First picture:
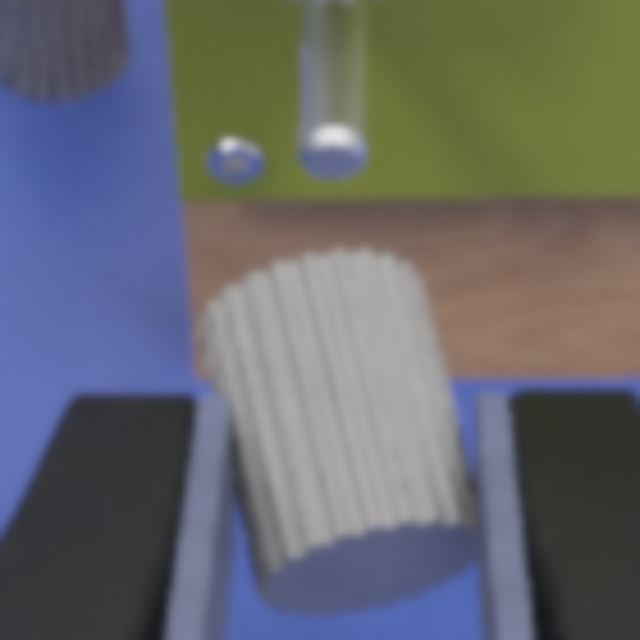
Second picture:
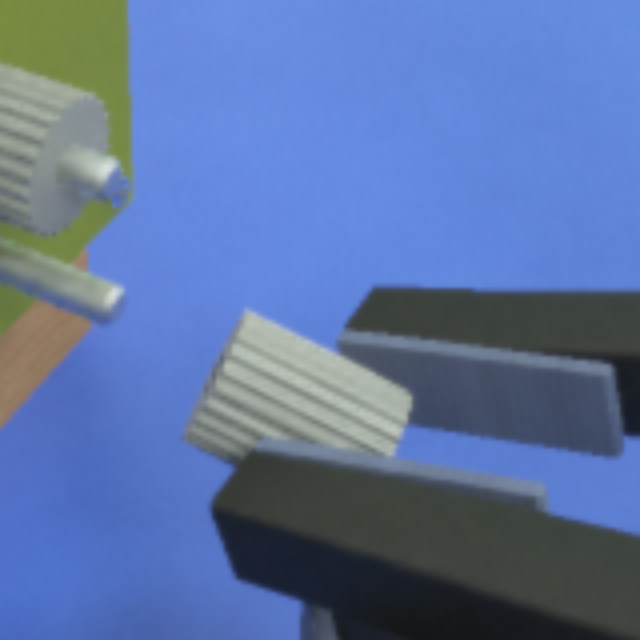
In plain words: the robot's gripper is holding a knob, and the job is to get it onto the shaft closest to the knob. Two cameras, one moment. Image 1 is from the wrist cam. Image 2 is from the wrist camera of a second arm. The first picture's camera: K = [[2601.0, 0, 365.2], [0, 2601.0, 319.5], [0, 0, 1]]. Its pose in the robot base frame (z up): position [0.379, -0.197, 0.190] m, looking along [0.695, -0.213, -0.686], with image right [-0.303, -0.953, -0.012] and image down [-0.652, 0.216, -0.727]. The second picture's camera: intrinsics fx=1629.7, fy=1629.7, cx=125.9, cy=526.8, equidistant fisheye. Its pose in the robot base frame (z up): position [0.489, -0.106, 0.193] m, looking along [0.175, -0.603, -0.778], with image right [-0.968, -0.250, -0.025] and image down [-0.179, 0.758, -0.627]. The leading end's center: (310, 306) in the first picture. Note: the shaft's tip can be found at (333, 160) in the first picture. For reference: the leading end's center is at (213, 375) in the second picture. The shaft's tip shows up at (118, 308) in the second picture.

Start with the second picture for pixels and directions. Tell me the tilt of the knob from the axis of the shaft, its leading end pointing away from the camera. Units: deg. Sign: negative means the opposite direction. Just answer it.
-24
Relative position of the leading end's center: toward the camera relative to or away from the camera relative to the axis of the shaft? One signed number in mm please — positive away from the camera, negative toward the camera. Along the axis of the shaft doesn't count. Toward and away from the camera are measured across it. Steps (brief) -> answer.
The second picture: leading end at (213, 375), shaft at (118, 308)
The first picture: leading end at (310, 306), shaft at (333, 160)
Let g be the gap along the axis, d the offset away from the second picture's camera, and s the offset downward in the second picture
s ≈ 2.8 mm
In the second picture it looks 13.1 mm out along the axis: 0.91 g + 0.4 d = 13.1
In the first picture it looks -1.6 mm across the axis (right is positive): 0.68 d - 0.74 s = -1.6
Solving: g = 14.1 mm, d = 0.7 mm
Answer: 0.7
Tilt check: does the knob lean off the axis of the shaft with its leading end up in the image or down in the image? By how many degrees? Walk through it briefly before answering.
Leading end at (213, 375)
10 mm back along its center line: (291, 413)
If it were straight, that would be at (290, 407)
The difference has a component of 5.4 px down in the image
At about 8.72 px/mm, that's 5.4 / 8.72 = 0.6 mm
Its rear end leans asin(0.6 / 10) = 3° that way, so its leading end points up in the image
Answer: Up, 3°
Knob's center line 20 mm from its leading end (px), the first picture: (370, 552)
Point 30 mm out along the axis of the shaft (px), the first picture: (329, 438)
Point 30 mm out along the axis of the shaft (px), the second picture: (345, 403)
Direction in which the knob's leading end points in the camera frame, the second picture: [-0.90, -0.44, -0.06]
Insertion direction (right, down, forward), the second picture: [-0.85, -0.40, 0.35]
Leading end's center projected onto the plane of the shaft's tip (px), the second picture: (111, 331)
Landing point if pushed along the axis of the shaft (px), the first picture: (313, 184)
